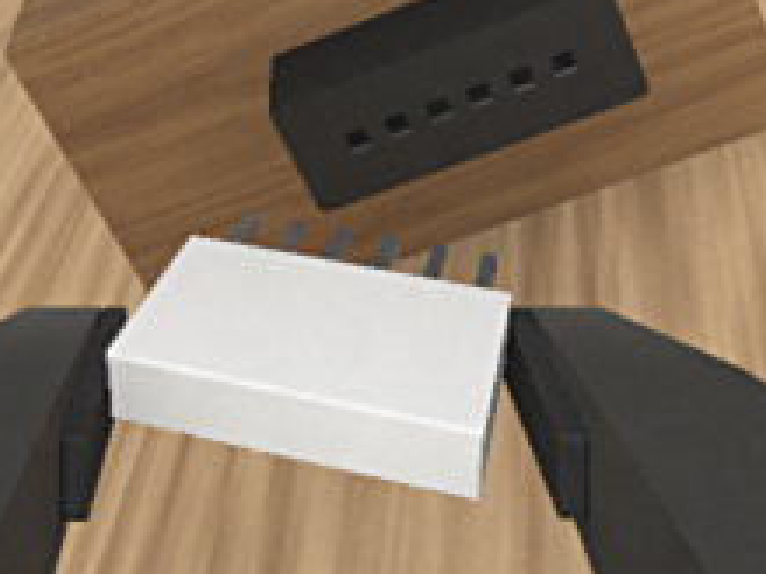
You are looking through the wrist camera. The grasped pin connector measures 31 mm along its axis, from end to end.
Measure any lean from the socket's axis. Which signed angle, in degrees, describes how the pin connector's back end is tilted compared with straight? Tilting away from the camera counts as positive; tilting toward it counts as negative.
-14.5°

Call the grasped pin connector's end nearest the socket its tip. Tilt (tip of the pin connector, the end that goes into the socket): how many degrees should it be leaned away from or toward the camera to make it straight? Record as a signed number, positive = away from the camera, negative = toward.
-14.5°

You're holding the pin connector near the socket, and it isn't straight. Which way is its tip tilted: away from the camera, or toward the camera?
away

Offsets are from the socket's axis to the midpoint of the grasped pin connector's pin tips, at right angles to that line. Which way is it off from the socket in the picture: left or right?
Left

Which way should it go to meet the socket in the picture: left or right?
Right

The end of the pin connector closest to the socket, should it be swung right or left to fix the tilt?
It should be swung left.

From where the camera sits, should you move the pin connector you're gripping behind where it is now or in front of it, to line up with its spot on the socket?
In front

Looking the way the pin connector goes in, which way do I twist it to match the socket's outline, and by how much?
Counterclockwise, 24.3°
